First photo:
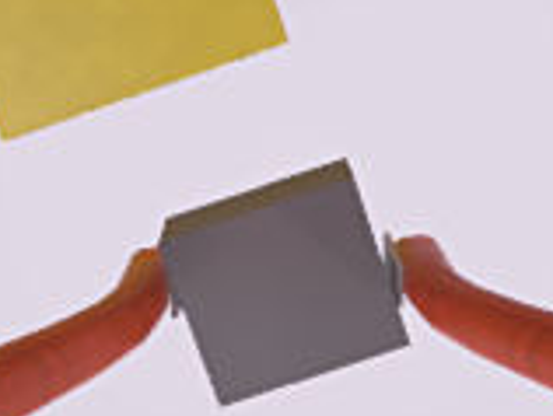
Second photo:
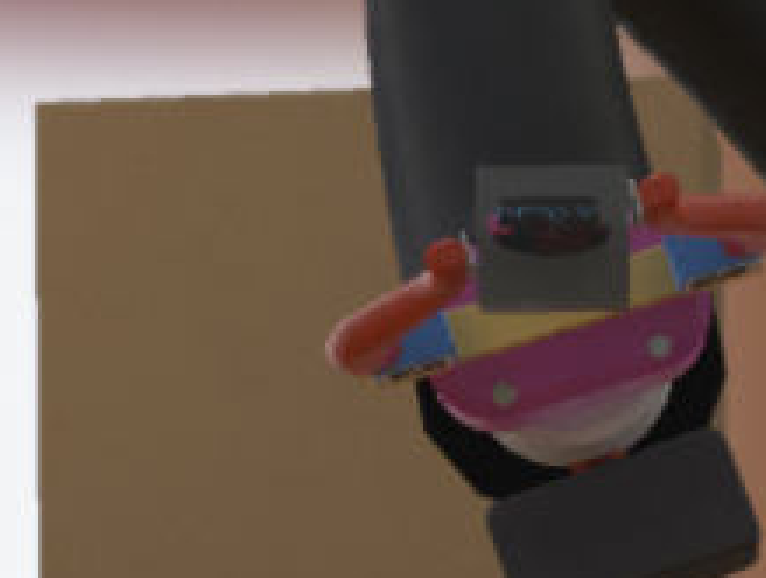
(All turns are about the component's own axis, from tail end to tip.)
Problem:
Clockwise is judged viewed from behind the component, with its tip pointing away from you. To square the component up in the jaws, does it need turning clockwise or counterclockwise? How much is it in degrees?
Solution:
clockwise, 16°

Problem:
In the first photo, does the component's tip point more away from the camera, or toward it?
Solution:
away
